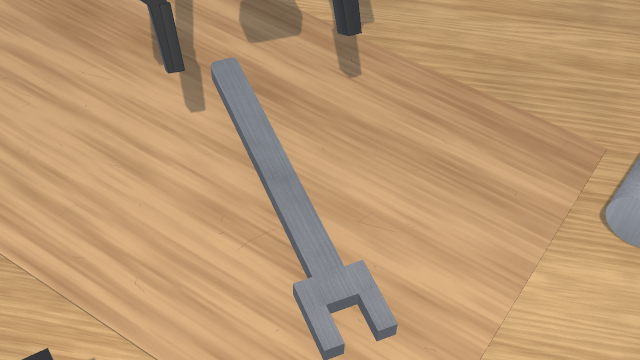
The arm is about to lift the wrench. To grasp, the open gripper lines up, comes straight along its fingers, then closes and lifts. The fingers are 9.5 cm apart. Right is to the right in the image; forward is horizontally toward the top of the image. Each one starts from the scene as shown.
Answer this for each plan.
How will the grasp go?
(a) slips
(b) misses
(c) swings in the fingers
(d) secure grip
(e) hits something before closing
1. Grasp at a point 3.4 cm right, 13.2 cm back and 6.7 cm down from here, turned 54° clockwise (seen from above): a
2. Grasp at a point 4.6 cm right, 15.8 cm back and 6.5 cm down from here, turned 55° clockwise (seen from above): a
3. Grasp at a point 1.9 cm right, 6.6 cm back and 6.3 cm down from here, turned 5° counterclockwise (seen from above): d
